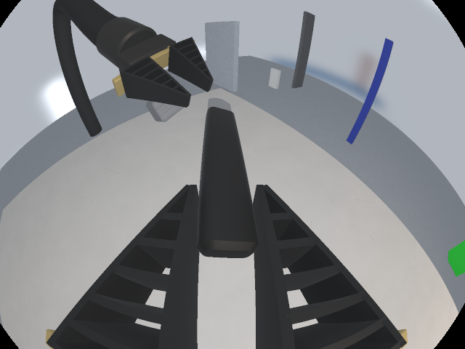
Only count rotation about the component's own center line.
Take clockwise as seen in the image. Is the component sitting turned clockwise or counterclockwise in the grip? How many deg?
18° clockwise
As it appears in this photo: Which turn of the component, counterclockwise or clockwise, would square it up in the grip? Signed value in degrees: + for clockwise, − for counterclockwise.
-18
